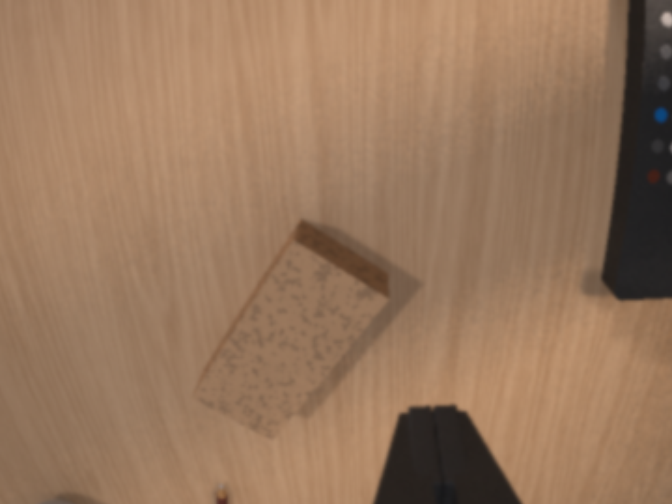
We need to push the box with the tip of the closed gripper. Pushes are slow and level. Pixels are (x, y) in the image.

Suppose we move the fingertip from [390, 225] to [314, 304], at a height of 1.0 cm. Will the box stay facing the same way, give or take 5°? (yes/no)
yes
